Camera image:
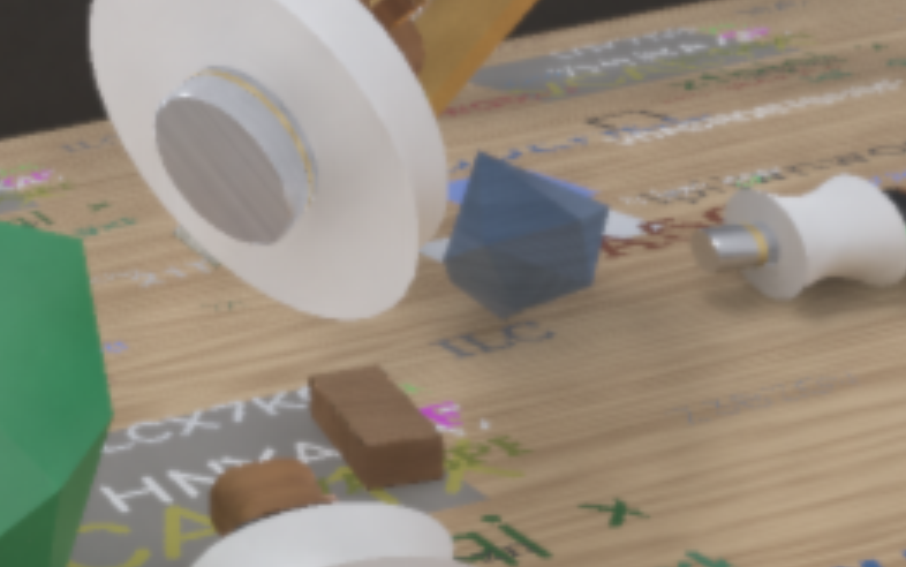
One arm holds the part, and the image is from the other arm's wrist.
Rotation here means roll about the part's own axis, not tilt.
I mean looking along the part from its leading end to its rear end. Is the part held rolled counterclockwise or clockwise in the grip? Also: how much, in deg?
14 degrees clockwise

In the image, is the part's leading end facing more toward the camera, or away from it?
Toward
